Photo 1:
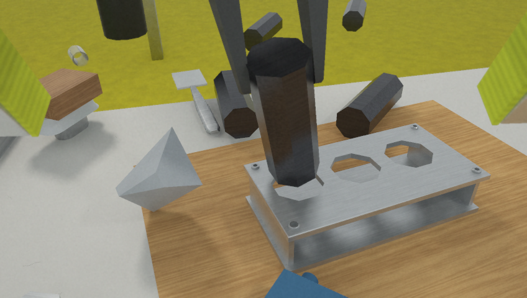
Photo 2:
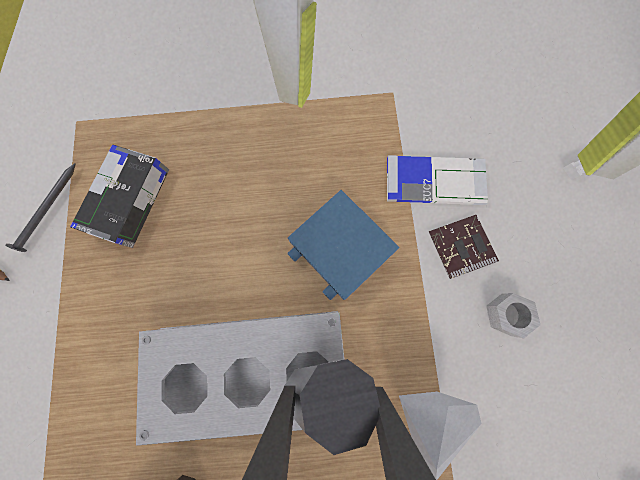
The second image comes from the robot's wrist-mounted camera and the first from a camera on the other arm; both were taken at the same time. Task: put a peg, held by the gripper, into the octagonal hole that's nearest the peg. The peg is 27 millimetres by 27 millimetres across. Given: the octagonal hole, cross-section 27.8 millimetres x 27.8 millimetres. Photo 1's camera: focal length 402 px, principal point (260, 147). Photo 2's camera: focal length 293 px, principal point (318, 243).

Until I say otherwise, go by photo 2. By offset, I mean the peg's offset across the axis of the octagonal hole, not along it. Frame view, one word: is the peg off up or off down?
down

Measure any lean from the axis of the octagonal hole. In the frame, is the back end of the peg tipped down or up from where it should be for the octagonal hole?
up

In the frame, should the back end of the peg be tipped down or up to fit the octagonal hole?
down

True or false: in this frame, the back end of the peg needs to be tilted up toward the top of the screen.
False

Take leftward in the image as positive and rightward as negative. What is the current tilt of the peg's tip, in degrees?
11.6°

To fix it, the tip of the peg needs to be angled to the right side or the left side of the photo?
It needs to be angled to the right side.
